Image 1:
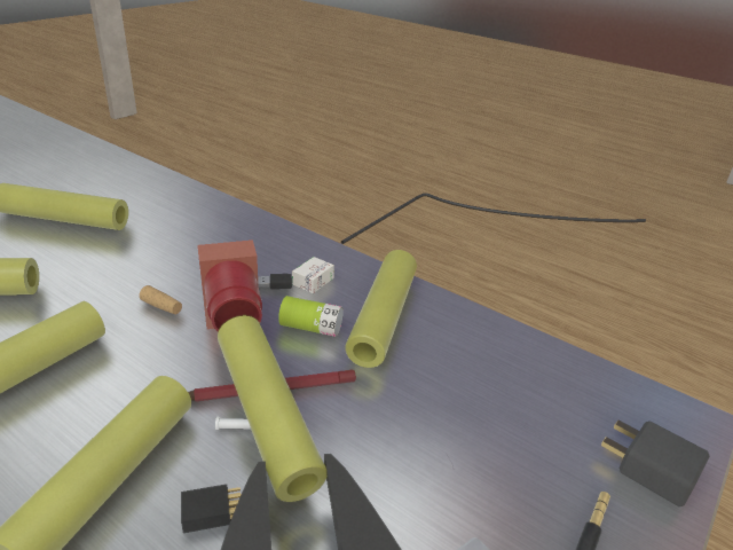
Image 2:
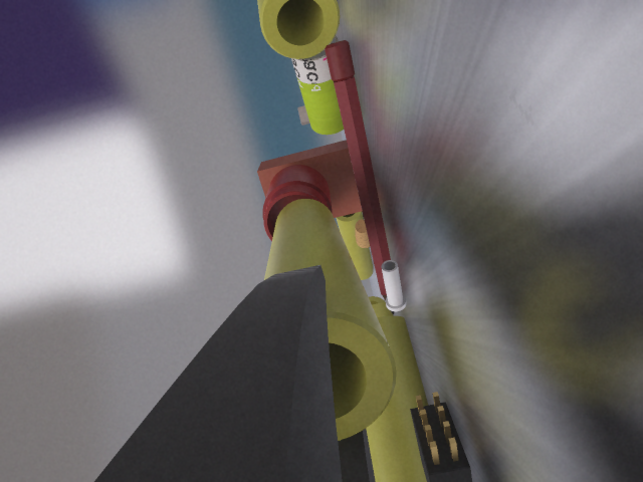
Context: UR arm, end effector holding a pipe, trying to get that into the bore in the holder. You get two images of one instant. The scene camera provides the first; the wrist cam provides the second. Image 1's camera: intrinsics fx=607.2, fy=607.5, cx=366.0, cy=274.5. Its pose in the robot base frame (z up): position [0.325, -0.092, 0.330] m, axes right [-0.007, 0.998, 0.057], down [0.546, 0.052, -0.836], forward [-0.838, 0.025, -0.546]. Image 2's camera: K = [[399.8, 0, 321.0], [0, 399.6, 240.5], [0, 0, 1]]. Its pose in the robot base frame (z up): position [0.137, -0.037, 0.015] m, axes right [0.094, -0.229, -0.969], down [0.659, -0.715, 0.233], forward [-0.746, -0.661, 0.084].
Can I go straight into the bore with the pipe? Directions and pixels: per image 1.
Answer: No. Swing the pipe's back end 8 degrees to the left and 5 degrees nearer to the camera, pivoting on its tip. Shift the pipe 5 mm nearer to the camera. Then push it straight in.
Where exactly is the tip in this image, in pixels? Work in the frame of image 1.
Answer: (239, 332)
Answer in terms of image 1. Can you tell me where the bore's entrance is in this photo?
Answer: (237, 318)
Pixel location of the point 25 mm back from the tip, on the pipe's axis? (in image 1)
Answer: (248, 355)
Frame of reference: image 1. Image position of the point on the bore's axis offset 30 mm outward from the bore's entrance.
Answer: (241, 342)
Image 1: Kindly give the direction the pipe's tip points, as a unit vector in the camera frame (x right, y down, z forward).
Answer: [-0.42, -0.58, 0.70]
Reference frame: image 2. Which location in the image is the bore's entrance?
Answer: (296, 222)
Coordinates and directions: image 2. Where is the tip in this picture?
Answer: (305, 228)
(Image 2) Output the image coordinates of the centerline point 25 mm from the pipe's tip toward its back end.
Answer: (306, 240)
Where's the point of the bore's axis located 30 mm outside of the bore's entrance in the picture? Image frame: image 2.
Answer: (294, 245)
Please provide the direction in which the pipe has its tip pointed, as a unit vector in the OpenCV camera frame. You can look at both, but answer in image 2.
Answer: [-0.06, -0.27, 0.96]
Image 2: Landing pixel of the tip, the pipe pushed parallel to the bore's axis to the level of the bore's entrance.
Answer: (305, 220)
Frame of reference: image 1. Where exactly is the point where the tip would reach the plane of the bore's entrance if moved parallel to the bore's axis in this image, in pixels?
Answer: (237, 323)
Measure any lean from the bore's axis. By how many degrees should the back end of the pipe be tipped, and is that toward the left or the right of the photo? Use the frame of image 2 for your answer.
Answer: 2°, toward the left.
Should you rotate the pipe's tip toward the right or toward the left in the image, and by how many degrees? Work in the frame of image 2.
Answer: Toward the right, 2°
